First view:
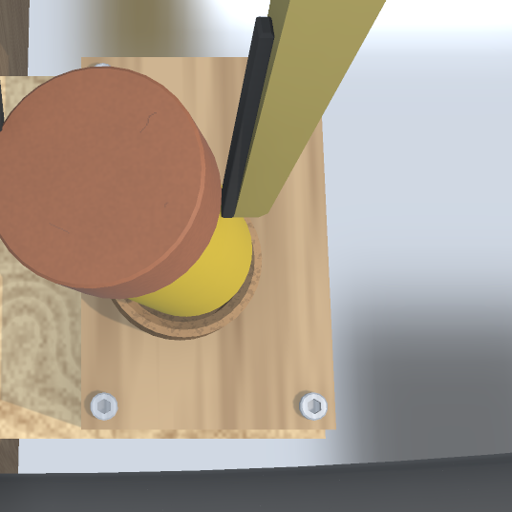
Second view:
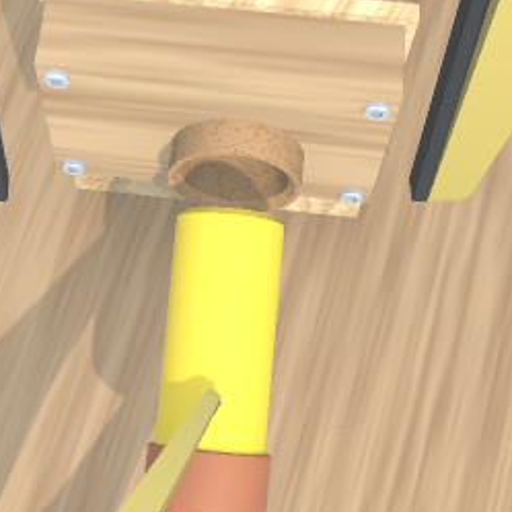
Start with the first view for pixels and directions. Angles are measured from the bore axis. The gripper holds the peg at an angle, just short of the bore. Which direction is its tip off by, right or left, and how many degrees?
Right, 16 degrees
